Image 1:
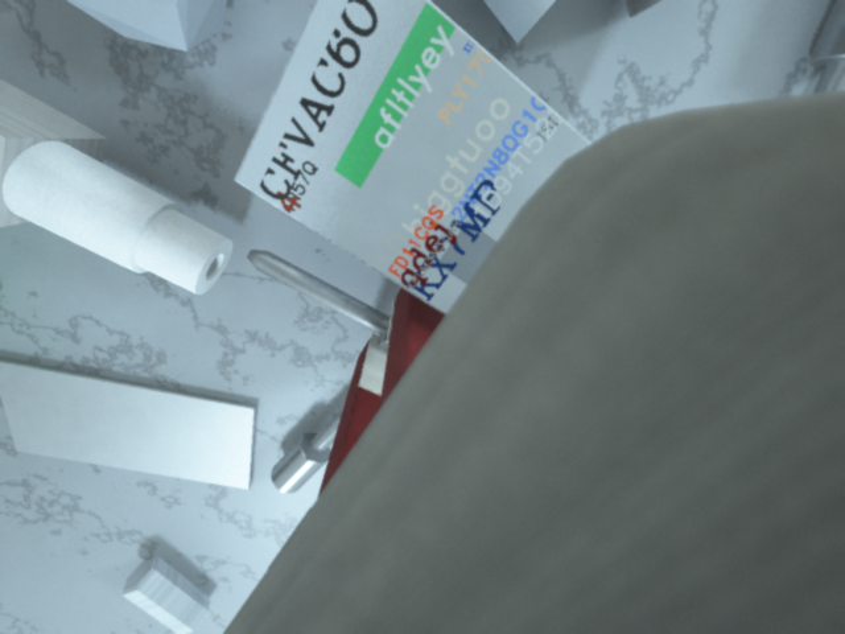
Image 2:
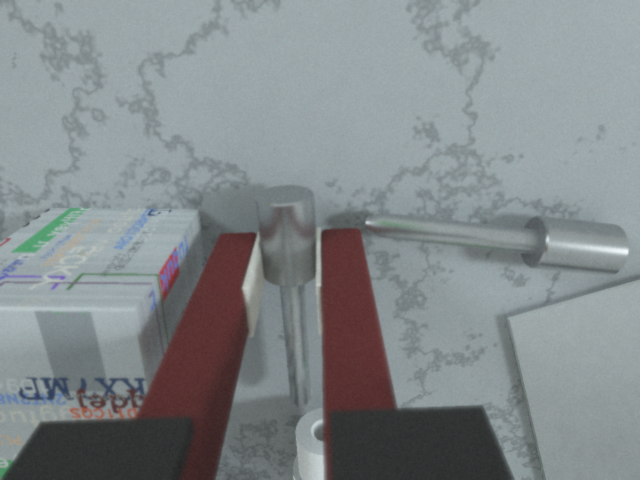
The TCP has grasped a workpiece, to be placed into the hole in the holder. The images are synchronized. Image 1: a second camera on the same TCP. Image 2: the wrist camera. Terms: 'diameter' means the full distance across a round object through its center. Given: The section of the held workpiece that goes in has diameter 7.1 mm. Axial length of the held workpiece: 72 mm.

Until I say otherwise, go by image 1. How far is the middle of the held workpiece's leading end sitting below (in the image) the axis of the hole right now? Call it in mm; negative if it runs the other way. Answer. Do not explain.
-8.6
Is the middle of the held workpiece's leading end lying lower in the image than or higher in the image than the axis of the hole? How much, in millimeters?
Higher, 8.6 mm
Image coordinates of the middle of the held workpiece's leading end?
(249, 253)
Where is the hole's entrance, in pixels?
(214, 267)
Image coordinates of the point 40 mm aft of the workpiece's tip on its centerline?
(364, 314)
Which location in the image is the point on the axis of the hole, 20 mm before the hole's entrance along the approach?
(277, 299)
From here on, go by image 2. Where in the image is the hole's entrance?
(325, 430)
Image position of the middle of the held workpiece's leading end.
(301, 405)
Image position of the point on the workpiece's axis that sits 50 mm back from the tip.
(290, 270)
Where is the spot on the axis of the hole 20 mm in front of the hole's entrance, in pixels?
(322, 381)
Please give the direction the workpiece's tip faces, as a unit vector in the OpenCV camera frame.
[0.04, 0.90, 0.42]
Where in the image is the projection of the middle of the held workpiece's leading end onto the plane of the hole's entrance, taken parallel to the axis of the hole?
(303, 419)
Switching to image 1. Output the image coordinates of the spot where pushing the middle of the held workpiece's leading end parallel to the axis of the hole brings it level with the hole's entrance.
(229, 243)
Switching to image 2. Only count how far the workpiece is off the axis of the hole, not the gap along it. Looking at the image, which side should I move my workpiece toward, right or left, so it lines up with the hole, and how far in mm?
Right, 7.0 mm
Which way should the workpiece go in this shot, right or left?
It should go right.
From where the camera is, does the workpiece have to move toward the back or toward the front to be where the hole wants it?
front
